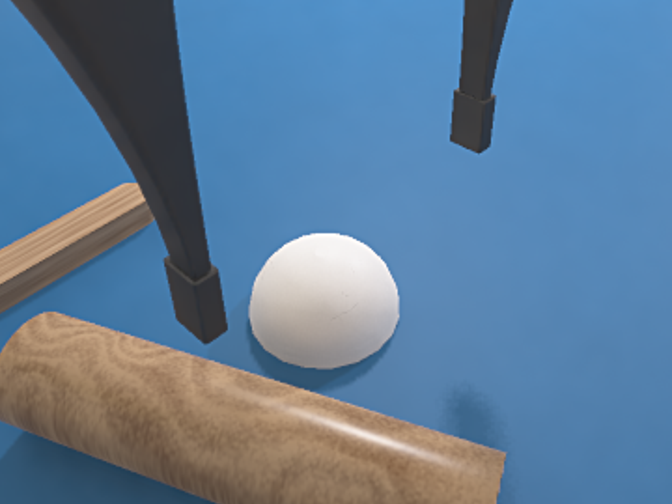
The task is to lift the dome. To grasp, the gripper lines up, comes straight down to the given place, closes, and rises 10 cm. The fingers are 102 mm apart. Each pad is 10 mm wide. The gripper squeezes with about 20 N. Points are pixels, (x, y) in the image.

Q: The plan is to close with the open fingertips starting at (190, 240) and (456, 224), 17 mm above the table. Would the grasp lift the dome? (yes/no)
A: no
